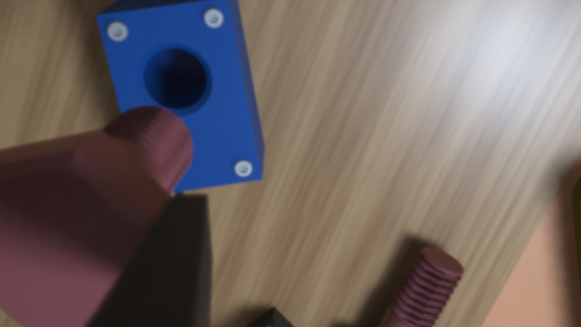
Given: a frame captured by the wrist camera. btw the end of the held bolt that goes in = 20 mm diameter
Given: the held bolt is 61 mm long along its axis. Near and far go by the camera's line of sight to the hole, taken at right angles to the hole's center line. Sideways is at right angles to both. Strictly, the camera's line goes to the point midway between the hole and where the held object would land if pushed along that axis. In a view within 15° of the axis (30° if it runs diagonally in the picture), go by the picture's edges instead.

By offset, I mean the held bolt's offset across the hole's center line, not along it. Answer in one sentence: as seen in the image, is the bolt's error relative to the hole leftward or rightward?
Its error is rightward.
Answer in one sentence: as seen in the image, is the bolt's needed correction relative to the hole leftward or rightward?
Its needed correction is leftward.
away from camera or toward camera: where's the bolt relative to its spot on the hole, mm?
toward camera, 5 mm
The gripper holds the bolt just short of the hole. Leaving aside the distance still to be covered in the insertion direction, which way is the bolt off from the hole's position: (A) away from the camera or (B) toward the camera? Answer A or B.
B
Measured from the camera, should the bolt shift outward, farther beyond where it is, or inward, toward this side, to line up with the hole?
Outward
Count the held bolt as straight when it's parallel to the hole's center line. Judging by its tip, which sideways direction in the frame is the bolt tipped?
Right
